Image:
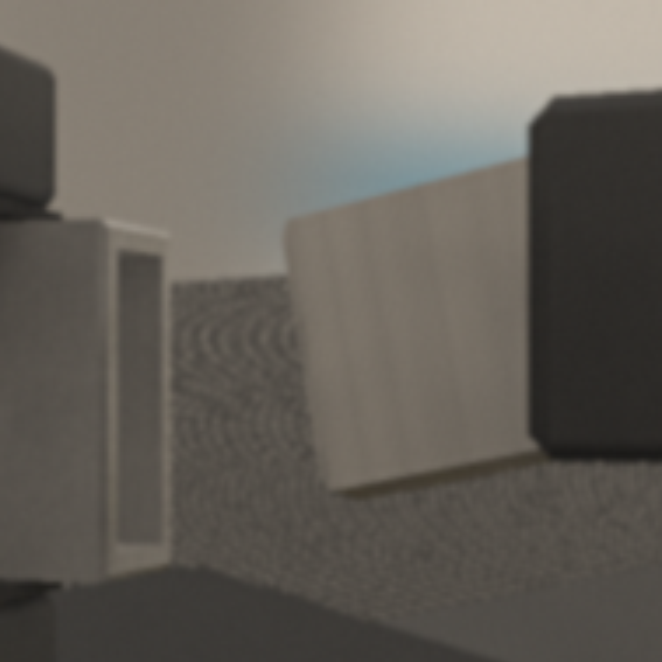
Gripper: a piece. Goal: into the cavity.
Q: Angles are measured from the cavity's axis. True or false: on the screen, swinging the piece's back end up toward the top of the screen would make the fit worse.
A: True

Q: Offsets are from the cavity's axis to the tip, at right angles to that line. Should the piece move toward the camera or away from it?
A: toward

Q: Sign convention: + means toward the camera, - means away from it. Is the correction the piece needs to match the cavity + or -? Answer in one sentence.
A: The correction is +.

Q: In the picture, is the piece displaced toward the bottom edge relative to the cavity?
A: No
